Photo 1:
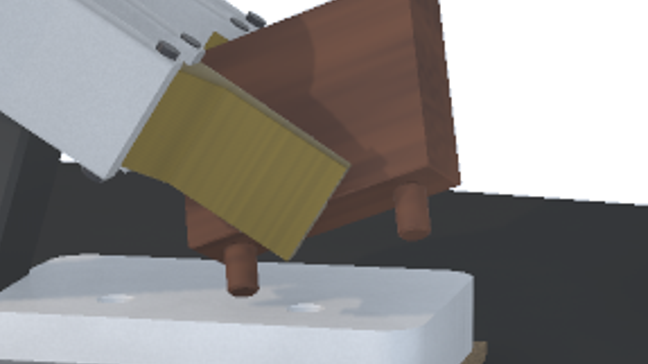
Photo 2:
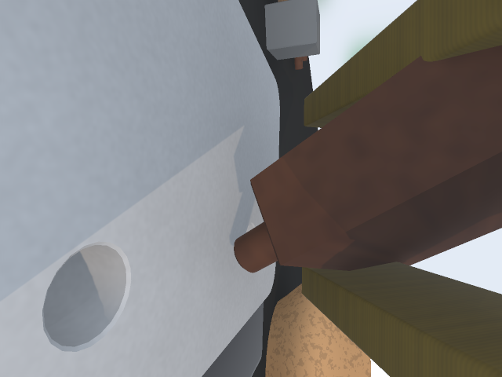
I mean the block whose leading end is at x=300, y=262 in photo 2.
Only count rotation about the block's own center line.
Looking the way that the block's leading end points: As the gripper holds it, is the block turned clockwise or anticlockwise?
clockwise
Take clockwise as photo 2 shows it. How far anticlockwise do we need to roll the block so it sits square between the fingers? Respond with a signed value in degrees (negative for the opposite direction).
15
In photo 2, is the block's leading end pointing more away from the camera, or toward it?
away
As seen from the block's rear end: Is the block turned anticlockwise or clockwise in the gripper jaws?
clockwise
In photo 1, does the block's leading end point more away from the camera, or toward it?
toward
